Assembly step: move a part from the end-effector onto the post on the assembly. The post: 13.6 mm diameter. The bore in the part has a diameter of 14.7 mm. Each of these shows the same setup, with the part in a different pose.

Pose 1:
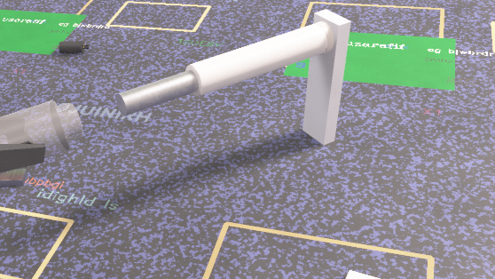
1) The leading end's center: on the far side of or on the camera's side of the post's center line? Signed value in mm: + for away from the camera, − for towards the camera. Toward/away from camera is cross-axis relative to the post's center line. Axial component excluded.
0.0
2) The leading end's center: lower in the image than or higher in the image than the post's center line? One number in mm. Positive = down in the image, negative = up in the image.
0.0
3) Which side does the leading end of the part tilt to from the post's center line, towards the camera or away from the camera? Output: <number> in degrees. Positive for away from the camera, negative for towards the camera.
0

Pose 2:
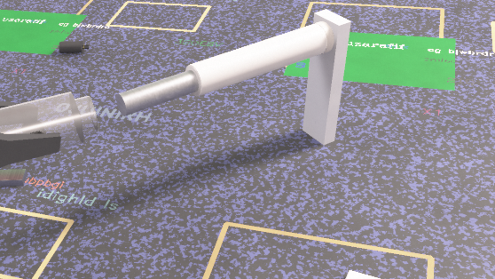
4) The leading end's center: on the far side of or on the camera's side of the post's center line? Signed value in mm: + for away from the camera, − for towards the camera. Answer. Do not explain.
-7.2
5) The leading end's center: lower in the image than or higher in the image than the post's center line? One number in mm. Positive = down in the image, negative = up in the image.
-0.4
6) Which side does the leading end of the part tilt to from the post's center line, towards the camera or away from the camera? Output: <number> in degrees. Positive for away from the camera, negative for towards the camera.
-8

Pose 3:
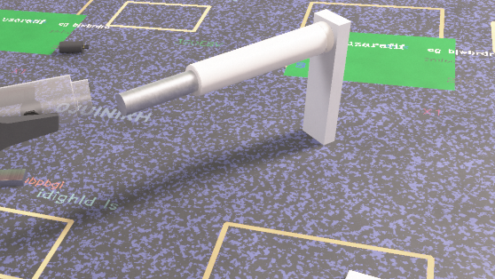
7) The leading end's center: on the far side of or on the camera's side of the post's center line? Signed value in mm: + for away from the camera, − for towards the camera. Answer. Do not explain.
5.3
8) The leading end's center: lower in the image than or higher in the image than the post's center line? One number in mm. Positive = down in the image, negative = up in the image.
-10.0
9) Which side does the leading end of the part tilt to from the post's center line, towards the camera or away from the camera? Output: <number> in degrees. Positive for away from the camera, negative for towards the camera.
-17

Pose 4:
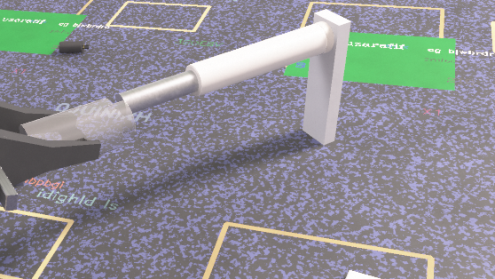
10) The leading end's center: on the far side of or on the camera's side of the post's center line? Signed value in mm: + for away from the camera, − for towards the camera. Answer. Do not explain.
-5.2
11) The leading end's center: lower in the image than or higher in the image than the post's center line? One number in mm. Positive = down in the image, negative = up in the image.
8.4
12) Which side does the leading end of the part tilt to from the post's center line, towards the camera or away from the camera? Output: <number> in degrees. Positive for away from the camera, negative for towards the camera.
-1

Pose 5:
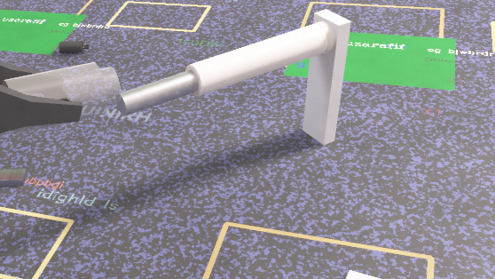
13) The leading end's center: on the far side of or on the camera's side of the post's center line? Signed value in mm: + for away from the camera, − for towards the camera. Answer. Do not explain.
-7.4
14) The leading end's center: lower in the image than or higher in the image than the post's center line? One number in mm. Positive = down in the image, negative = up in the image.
-12.0
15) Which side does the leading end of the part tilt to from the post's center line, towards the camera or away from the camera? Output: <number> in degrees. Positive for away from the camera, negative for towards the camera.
-1

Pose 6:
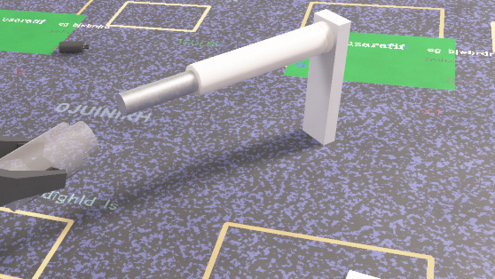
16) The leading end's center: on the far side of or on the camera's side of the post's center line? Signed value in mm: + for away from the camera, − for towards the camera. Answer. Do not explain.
8.1
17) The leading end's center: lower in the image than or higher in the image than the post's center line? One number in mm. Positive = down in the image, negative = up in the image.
11.2
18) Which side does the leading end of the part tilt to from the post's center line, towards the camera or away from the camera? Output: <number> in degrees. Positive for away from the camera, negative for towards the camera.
4

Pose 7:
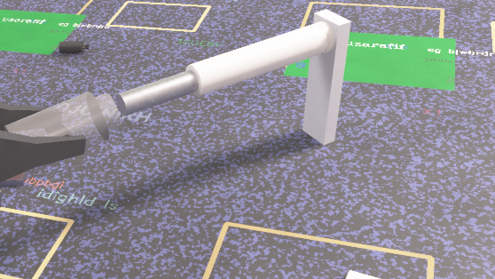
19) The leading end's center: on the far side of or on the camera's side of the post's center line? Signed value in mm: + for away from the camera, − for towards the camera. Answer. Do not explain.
-4.4
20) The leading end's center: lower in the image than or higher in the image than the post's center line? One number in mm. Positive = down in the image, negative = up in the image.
1.1
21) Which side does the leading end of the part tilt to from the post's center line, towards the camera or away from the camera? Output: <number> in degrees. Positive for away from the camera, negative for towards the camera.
-4
